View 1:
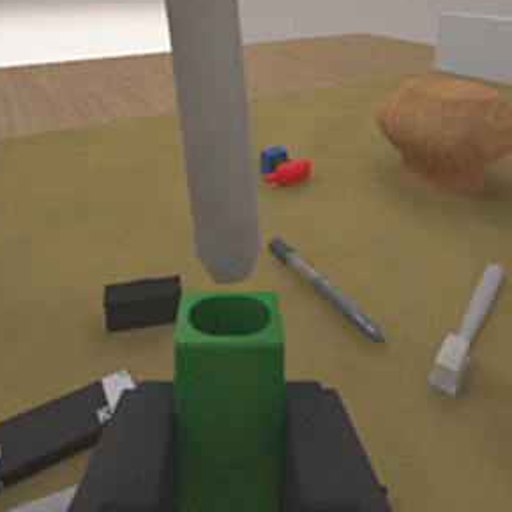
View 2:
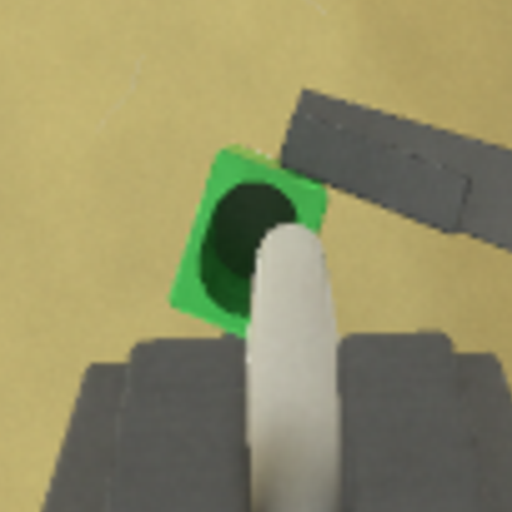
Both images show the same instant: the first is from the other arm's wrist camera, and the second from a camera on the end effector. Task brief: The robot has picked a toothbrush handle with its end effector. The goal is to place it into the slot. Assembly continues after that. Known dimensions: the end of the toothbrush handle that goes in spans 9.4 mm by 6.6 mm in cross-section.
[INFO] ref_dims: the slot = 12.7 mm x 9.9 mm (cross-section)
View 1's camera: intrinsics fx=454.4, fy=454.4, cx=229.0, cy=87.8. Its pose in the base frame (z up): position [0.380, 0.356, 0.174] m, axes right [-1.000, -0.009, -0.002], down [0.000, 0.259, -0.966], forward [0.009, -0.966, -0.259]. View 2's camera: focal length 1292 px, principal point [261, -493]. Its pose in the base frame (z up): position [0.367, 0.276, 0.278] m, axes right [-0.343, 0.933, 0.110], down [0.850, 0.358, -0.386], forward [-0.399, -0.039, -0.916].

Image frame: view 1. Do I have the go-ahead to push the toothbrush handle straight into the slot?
Not yet. Swing the toothbrush handle's tail end 6 degrees right, pivoting on its leading end. Roll it 9 degrees clockwise, as seen from its tail end. Shift the toothbrush handle 4 mm away from the camera. Then slide it straight in.
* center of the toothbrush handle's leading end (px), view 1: [231, 275]
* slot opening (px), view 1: [229, 314]
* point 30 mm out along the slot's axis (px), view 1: [229, 122]
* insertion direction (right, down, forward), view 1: [0.00, 0.99, 0.13]
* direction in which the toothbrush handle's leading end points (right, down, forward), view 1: [0.10, 0.98, 0.16]
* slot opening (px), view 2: [249, 247]
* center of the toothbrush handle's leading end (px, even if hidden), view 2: [288, 268]
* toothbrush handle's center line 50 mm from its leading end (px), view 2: [294, 451]
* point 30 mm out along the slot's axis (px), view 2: [244, 280]
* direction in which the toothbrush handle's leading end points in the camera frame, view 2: [0.01, 0.33, 0.94]
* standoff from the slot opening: 9 mm
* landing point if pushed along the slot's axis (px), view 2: [287, 259]
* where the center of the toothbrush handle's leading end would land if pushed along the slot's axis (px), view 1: [231, 332]

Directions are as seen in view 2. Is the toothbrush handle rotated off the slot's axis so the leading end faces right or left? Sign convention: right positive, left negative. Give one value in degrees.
0

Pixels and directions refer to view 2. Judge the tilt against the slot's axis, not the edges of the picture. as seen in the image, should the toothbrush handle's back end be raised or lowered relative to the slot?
it should be raised.

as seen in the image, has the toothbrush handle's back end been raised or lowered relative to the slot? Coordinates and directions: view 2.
it's been lowered.
